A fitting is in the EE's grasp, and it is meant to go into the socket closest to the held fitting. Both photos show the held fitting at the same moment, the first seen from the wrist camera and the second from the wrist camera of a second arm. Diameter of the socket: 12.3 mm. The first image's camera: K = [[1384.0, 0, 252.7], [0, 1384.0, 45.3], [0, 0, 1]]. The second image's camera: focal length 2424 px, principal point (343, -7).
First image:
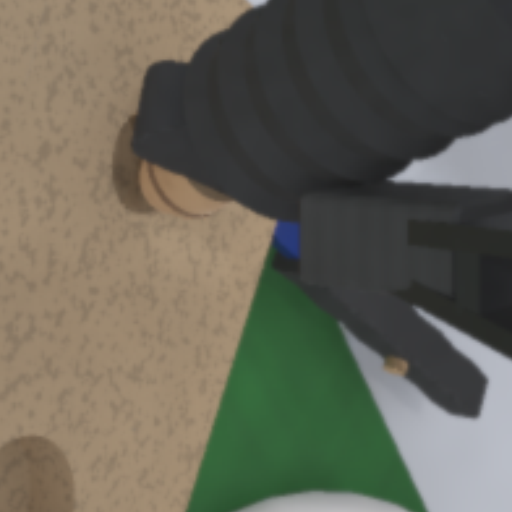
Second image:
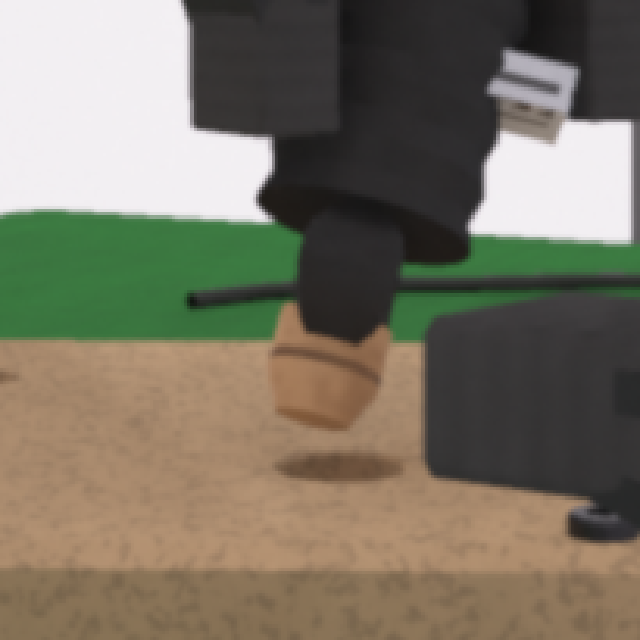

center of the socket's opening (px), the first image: (148, 162)
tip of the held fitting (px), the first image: (166, 184)
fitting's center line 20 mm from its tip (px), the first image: (270, 121)
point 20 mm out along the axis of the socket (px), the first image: (287, 171)
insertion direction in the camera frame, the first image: [-0.81, 0.00, 0.58]
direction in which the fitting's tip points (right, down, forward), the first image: [-0.60, 0.40, 0.69]
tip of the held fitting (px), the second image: (311, 419)
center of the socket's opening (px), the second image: (341, 465)
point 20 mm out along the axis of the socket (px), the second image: (341, 258)
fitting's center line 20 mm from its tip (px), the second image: (363, 225)
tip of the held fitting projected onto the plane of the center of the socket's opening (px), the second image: (311, 464)
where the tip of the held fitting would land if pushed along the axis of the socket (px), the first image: (137, 182)
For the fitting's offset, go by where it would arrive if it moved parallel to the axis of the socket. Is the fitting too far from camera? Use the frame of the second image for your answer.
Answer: Yes
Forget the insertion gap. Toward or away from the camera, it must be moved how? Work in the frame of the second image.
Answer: Toward the camera
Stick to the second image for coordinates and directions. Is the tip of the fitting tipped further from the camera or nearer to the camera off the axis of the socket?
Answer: nearer
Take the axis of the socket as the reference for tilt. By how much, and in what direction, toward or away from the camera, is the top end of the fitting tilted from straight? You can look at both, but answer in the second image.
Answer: 23.2° away from the camera
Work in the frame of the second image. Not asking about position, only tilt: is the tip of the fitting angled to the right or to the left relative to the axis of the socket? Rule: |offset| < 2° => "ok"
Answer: left
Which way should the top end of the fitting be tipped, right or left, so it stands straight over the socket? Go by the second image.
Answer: It should be tipped left.
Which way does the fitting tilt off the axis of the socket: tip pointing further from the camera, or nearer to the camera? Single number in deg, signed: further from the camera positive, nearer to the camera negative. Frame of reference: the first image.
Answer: 16.4
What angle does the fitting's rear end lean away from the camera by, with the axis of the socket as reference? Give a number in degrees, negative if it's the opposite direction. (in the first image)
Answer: -16.4
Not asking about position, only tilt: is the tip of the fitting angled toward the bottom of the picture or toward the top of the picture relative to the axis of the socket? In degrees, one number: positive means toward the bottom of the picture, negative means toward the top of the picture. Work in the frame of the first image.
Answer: 22.0
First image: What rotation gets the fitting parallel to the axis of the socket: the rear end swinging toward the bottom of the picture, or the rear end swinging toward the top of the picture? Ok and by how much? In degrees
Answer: down, 22.0°
